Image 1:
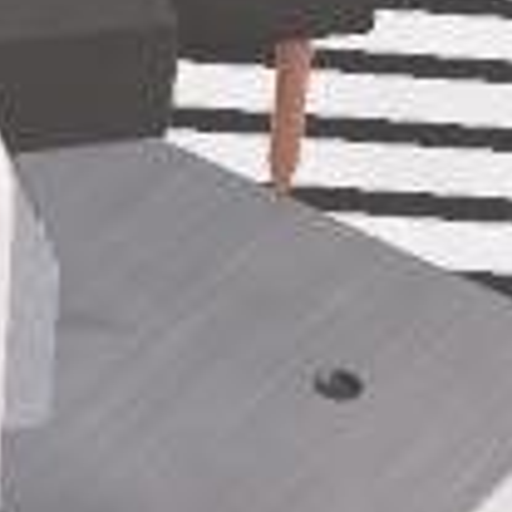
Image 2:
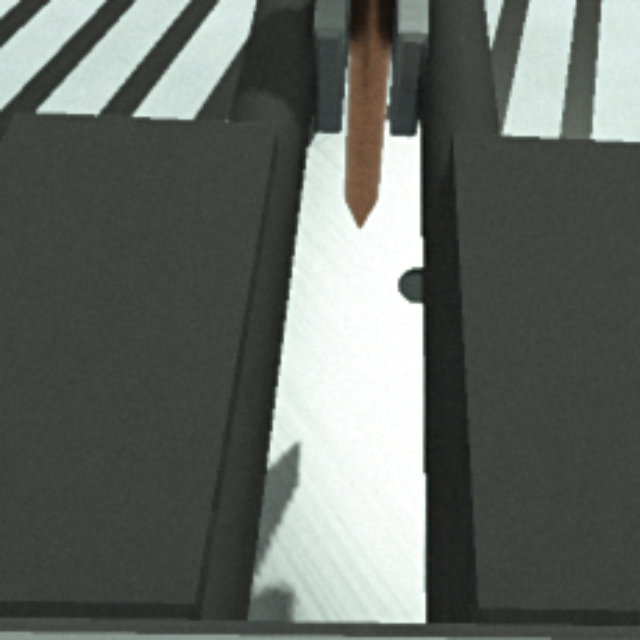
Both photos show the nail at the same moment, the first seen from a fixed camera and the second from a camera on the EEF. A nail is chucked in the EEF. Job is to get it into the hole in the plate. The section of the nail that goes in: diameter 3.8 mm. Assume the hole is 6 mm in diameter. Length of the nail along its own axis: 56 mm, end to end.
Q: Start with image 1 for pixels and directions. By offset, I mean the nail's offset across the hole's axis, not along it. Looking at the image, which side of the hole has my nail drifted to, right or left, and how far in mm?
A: Left, 10.5 mm
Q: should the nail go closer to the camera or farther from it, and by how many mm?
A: closer to the camera, 4.6 mm
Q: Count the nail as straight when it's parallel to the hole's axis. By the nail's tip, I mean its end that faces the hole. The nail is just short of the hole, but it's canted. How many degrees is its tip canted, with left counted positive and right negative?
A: -3°
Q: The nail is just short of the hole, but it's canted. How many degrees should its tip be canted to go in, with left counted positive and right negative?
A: +3°
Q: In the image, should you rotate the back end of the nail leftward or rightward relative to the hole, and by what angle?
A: Rightward, 3°
